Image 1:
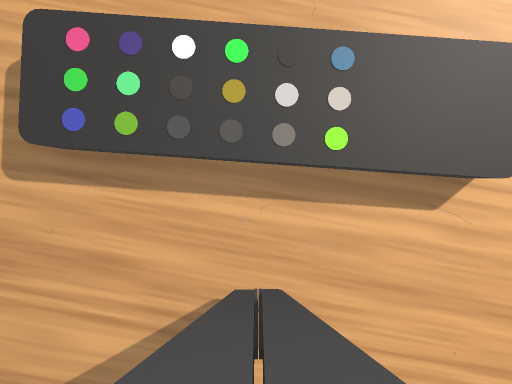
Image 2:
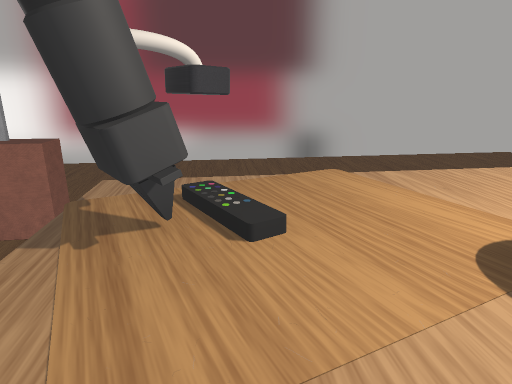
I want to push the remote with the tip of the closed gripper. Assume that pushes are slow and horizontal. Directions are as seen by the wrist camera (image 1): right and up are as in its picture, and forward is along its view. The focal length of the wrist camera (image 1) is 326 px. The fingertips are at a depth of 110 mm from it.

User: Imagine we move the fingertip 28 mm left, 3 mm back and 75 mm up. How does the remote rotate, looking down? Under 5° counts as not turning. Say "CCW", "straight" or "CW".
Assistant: CW
